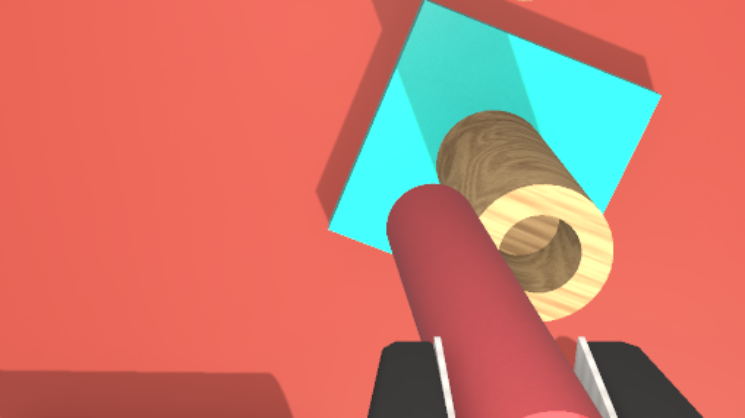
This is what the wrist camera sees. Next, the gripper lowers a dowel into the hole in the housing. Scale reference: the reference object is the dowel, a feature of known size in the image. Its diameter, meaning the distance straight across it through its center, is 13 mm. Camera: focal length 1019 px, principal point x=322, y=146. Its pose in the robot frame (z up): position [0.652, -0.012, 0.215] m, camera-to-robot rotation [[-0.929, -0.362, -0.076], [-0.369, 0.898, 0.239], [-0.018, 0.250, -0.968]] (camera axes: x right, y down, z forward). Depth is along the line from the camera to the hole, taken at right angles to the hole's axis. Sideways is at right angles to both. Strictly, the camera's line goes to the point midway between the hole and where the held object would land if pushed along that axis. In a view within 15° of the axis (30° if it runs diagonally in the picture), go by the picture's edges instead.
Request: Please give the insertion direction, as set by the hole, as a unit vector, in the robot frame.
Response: [0.00, 0.00, -1.00]

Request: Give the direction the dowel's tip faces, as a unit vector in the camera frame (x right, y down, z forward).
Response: [-0.05, -0.25, 0.97]

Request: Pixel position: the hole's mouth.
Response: x=540, y=254

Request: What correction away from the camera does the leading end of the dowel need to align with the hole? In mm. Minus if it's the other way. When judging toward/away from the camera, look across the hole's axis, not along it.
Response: +16.8

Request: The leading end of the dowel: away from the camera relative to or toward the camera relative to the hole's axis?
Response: Toward

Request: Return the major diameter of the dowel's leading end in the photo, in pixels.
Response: 90 px

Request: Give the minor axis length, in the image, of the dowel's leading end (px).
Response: 84 px

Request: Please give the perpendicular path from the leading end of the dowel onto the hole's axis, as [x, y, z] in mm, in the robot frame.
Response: [-21.5, 2.3, 0.0]

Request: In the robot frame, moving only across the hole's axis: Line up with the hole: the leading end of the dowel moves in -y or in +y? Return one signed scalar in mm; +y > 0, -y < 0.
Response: +2.3

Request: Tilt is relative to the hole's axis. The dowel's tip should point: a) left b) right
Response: b

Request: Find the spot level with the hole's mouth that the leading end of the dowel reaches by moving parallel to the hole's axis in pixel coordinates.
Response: x=422, y=194

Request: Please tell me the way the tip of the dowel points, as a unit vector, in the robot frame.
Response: [0.06, 0.02, -1.00]

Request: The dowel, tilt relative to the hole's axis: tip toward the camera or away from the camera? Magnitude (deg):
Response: Toward, 2°

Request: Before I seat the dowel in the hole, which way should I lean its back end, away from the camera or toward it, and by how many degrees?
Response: Toward the camera, by 2 degrees.

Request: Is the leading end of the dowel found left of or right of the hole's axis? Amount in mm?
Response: Left, 13.6 mm

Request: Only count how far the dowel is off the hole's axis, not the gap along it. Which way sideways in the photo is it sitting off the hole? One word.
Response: left

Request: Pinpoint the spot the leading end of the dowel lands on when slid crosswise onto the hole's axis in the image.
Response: x=560, y=292

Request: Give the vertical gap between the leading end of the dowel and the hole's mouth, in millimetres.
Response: 16.0 mm

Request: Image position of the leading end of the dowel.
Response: x=431, y=226
